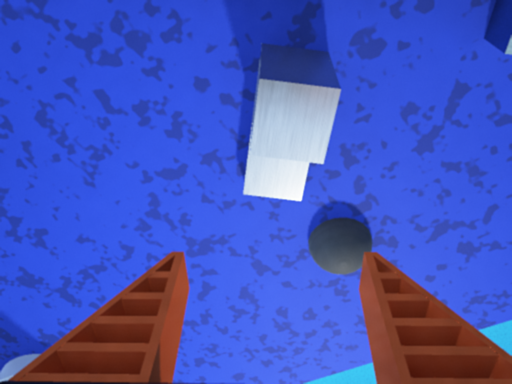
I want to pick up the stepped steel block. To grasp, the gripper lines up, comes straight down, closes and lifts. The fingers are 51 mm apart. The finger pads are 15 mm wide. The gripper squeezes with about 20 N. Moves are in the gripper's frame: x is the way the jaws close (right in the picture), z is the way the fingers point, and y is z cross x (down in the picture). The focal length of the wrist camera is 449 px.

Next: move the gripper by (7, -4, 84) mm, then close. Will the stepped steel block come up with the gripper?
Yes.

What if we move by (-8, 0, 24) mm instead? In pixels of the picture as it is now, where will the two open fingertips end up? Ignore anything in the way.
(175, 221) and (326, 220)

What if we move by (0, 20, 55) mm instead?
(212, 213) and (334, 213)
